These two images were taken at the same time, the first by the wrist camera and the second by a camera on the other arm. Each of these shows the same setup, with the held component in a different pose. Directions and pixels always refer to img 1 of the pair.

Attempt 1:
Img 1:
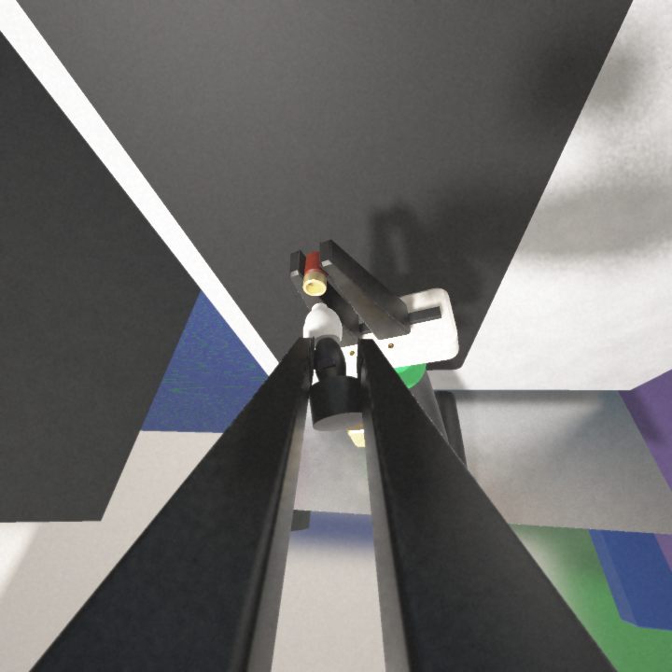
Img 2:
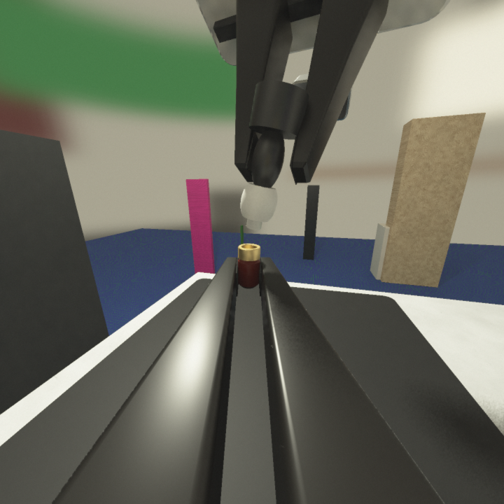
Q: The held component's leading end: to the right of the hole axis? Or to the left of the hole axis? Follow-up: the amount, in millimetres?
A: 3.3 mm right

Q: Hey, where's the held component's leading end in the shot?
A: [319, 307]

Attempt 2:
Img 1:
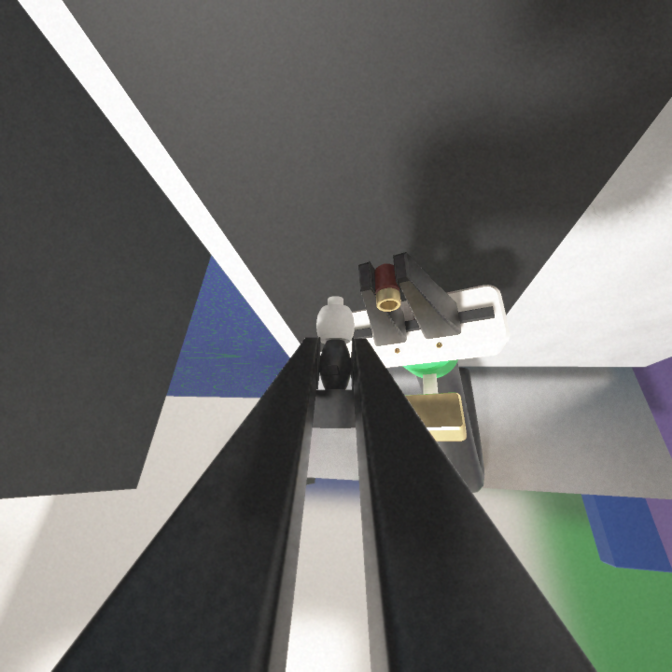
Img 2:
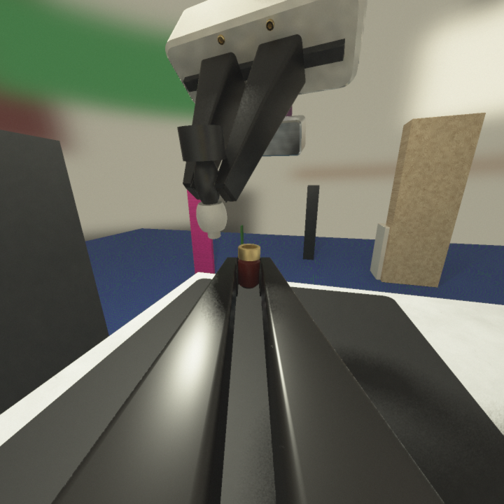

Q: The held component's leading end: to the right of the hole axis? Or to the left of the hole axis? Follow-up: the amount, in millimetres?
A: 26.5 mm left

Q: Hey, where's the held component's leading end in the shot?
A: [335, 299]
